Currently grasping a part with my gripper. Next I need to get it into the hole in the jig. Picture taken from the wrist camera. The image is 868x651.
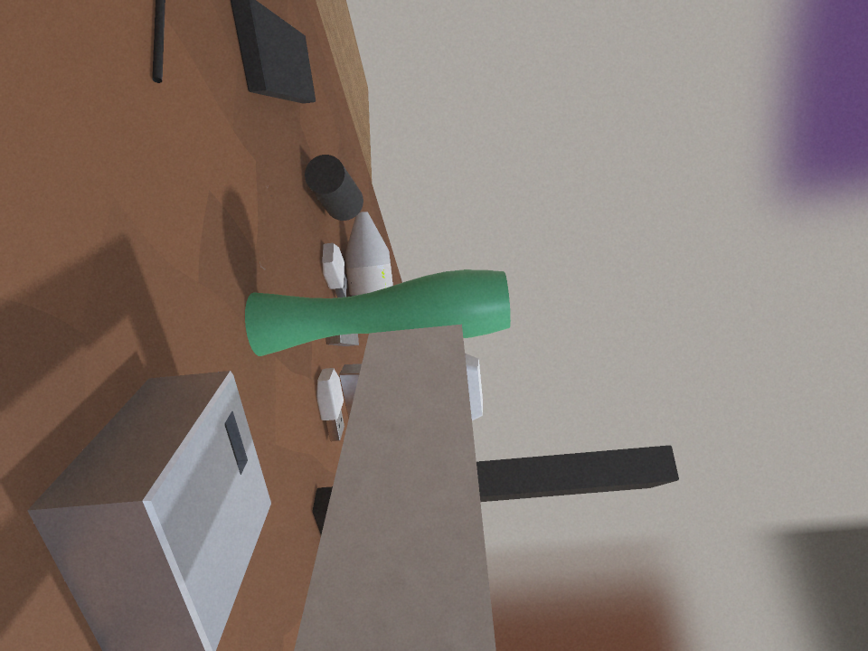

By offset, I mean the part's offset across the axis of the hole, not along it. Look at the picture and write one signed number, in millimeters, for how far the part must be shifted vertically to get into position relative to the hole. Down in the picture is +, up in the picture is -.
+8.3 mm

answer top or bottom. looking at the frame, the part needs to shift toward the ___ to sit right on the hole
bottom

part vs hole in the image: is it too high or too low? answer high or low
high

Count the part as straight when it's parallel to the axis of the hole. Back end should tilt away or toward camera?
away

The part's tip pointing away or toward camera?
away

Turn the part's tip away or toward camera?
toward

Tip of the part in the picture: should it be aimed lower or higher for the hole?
lower

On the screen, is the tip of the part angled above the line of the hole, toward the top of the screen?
Yes

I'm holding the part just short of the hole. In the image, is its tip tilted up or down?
Up

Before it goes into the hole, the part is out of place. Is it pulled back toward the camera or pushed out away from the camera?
Pushed out

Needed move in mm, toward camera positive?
14.7 mm
